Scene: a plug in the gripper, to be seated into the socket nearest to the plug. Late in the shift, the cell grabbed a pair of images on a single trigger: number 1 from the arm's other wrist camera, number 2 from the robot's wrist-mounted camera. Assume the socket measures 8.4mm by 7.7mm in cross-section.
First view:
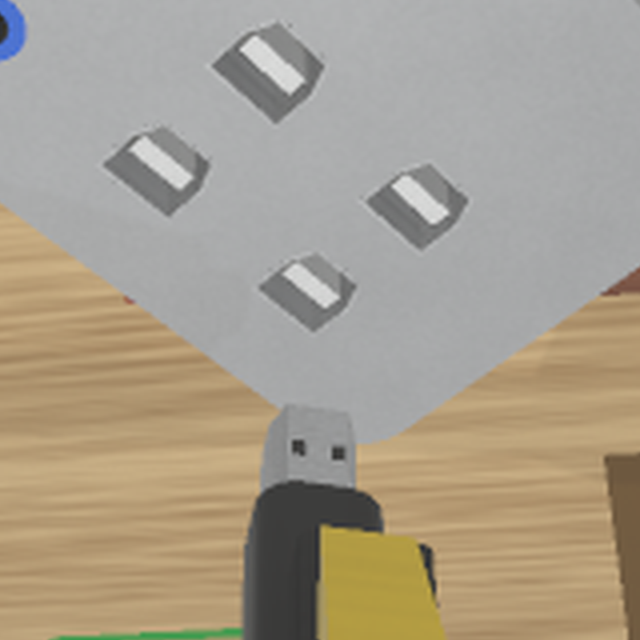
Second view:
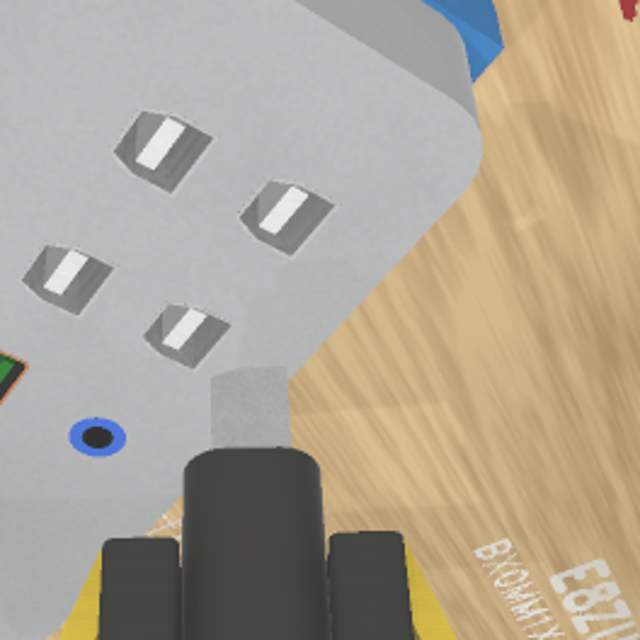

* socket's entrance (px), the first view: x=311, y=290
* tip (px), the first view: x=310, y=435
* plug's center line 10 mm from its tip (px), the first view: x=311, y=513
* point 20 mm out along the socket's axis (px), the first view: x=312, y=422
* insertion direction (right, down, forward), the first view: [-0.05, -0.77, 0.63]
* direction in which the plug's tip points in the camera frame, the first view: [-0.06, -0.77, 0.63]
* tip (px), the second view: x=249, y=395
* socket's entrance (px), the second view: x=283, y=215
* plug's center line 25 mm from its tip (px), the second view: x=255, y=595
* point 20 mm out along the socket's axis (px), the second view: x=290, y=342
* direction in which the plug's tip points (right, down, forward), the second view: [-0.06, -0.77, 0.63]
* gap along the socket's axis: 26 mm
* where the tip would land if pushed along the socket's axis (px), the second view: x=244, y=223
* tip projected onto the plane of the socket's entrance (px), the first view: x=309, y=256
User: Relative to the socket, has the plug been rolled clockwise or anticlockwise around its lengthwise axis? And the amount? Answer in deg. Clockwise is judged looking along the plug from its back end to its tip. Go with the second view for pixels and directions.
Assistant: anticlockwise, 34 degrees
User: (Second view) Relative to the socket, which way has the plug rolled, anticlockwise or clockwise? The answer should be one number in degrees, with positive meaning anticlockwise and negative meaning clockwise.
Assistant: 34
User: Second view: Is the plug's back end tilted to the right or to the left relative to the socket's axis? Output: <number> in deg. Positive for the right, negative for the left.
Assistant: 0
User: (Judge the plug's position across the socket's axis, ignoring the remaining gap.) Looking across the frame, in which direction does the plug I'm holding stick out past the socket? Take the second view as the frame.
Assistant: To the left.
